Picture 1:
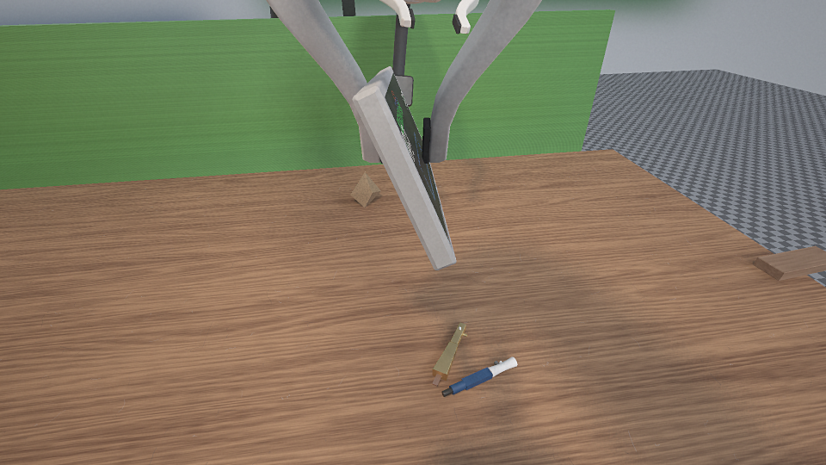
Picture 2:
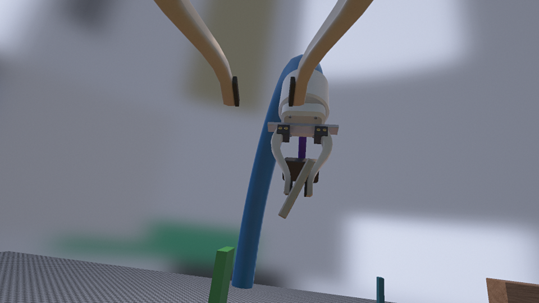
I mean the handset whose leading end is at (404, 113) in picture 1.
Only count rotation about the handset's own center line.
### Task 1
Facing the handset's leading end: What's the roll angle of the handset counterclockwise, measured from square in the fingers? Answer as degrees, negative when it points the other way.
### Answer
-24

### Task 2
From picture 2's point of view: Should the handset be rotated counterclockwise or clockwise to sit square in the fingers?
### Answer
Counterclockwise

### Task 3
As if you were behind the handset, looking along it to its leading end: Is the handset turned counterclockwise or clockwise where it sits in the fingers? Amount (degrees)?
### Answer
24° counterclockwise
